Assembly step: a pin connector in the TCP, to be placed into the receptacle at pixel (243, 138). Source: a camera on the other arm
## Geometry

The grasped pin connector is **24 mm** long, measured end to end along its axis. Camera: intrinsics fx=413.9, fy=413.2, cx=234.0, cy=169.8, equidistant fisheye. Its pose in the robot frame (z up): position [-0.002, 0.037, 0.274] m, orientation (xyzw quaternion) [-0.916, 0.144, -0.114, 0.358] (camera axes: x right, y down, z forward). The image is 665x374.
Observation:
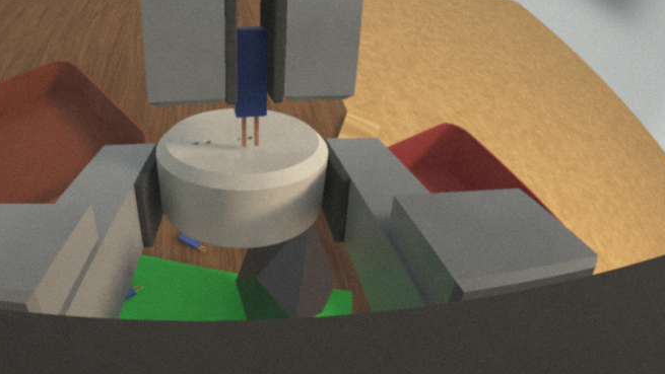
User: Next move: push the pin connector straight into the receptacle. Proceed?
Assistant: Not yet. Turn the pin connector 7 degrees counterclockwise, as seen from its tail end. Shift the pin connector 1.5 mm left and 5.4 mm farther from the camera. Then push it straight in.
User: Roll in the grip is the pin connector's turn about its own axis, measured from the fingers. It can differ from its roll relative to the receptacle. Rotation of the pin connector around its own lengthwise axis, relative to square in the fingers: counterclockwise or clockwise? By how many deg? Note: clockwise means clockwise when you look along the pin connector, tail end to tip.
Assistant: Hard to tell from this view: somewhere between 21 degrees clockwise and 7 degrees counterclockwise. A closer look or another angle would help.
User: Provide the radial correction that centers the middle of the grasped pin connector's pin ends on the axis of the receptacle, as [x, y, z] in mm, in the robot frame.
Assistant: [0.7, 5.3, -1.7]
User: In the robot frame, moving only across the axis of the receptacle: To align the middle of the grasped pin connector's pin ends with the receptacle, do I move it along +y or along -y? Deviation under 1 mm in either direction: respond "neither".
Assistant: +y
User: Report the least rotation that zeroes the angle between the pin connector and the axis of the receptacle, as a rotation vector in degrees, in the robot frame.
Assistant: [0, 1, 0]
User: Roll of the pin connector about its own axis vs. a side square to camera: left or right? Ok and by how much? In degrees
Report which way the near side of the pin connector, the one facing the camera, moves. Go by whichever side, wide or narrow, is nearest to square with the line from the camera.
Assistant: Can't tell exactly from this view: somewhere between 4 degrees left and 24 degrees right. I'd look again from closer, or from another side.
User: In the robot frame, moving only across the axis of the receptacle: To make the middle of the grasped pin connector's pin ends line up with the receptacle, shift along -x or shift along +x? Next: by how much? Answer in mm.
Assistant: +x, 0.7 mm
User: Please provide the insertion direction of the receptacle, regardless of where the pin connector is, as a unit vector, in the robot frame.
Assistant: [0.00, -0.30, -0.95]
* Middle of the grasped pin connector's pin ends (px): (250, 145)
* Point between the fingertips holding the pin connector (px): (249, 91)
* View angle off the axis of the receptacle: 65 degrees
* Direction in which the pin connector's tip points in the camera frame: [0.02, 0.87, 0.50]
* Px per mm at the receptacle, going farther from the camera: 1.9
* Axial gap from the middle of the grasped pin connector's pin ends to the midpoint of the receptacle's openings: 0.9 mm
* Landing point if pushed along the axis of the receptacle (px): (250, 149)
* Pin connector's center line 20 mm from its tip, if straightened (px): (251, 50)
